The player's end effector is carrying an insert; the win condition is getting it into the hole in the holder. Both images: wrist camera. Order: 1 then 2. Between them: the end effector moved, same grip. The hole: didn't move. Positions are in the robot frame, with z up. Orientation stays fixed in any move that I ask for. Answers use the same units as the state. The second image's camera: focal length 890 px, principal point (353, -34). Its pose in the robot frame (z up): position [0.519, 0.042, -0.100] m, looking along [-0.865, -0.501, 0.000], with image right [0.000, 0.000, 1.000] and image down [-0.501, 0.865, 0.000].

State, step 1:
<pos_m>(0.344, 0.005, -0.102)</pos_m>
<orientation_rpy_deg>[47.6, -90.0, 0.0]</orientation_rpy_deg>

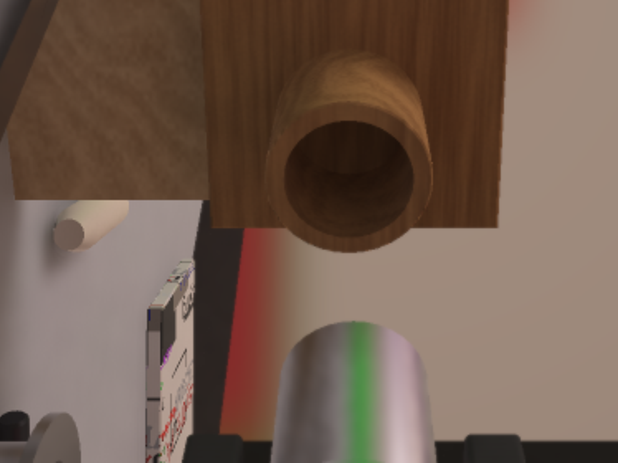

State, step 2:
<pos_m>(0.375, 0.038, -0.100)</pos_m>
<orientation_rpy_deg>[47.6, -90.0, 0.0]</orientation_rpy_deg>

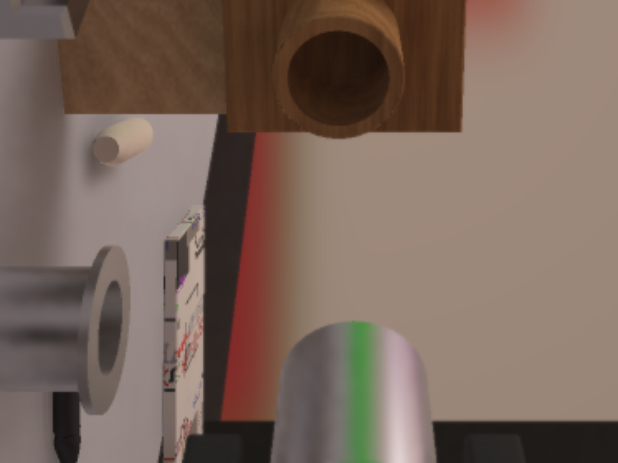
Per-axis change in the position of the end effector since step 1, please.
(0.031, 0.033, 0.002)
